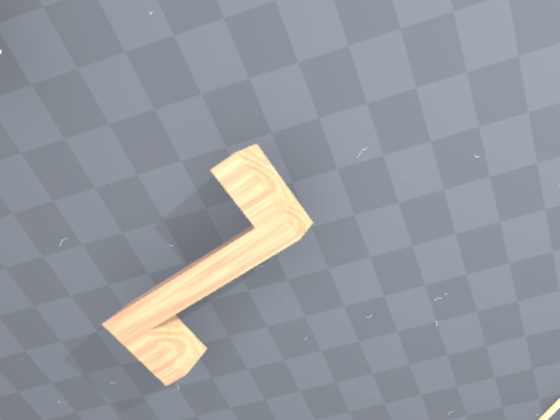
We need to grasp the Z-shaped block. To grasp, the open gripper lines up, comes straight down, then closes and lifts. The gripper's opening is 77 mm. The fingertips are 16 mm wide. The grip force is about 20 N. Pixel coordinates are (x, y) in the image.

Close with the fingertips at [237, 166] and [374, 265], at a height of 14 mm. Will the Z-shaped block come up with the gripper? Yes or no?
No
